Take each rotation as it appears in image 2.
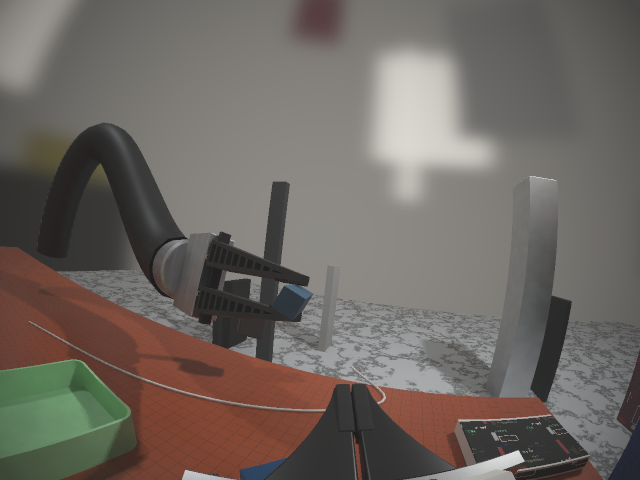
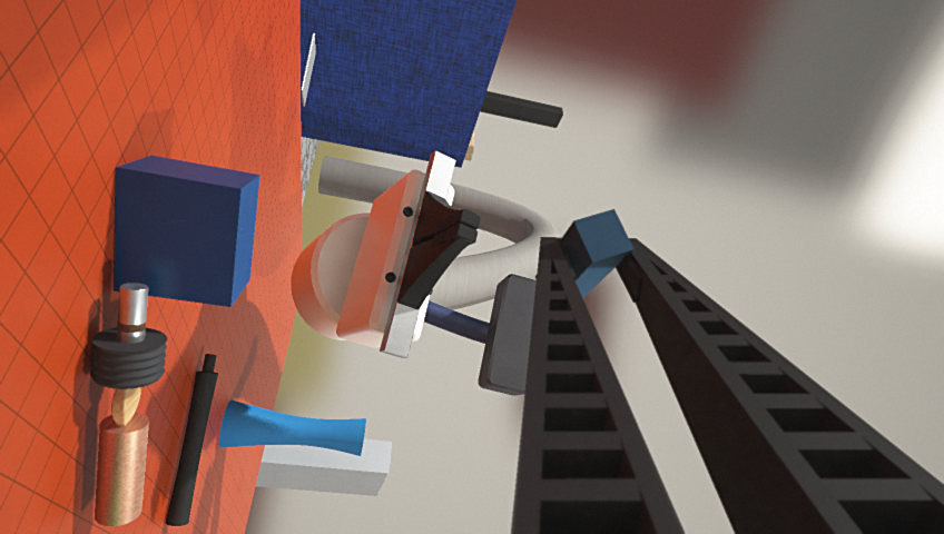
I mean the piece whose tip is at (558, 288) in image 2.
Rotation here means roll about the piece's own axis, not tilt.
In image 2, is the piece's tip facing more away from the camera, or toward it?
away

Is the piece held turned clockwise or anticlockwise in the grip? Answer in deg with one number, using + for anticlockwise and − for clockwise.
+20

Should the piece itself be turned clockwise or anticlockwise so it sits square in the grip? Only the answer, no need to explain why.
clockwise
